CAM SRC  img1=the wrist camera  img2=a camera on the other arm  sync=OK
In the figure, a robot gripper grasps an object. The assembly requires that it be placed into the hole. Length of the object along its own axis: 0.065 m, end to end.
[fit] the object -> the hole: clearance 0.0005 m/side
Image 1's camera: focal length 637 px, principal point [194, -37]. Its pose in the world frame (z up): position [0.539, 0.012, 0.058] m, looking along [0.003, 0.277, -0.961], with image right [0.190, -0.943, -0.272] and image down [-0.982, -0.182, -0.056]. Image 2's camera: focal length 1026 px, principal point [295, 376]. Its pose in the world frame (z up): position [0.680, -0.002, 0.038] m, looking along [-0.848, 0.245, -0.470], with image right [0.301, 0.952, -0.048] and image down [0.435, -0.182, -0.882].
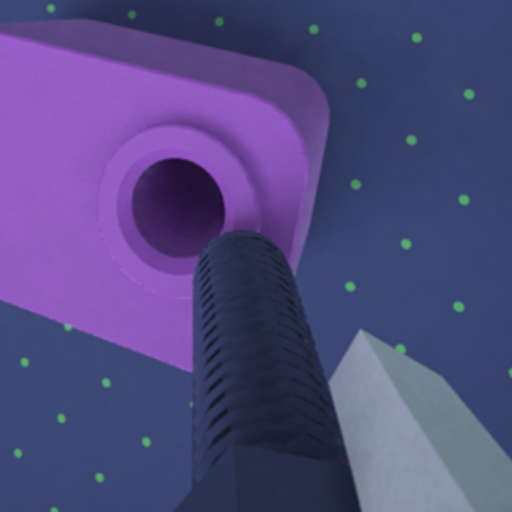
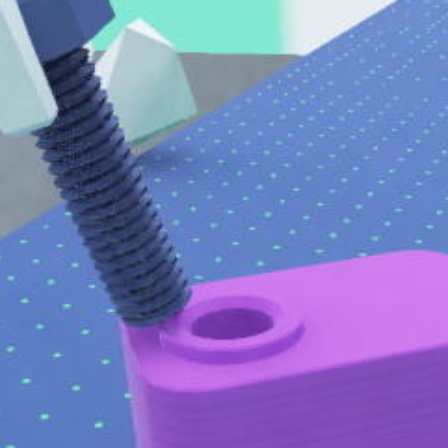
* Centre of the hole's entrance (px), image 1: [173, 211]
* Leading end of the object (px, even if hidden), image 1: [242, 277]
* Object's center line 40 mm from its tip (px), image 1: [272, 479]
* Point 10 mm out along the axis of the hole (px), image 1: [154, 232]
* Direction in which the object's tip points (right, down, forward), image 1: [0.00, 0.00, 1.00]
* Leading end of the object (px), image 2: [157, 306]
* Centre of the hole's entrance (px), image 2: [231, 316]
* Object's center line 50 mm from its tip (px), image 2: [48, 67]
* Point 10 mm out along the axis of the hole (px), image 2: [227, 269]
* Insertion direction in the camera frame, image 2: [0.05, 0.88, 0.47]
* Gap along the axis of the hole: 2.2 mm
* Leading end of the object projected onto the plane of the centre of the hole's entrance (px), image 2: [158, 316]
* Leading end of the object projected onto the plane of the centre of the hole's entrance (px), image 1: [244, 271]
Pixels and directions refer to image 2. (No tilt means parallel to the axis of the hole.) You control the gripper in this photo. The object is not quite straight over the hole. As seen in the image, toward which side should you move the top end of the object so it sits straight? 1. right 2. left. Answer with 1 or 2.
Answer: 1
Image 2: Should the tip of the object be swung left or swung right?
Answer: It should be swung left.
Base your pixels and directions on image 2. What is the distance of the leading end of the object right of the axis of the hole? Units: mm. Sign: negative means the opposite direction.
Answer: -14.4
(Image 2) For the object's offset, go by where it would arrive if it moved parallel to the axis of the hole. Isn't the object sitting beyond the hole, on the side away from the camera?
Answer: Yes
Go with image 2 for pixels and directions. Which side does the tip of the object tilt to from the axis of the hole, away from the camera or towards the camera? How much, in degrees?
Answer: Away, 3 degrees
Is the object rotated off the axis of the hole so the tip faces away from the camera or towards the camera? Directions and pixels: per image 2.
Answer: Away
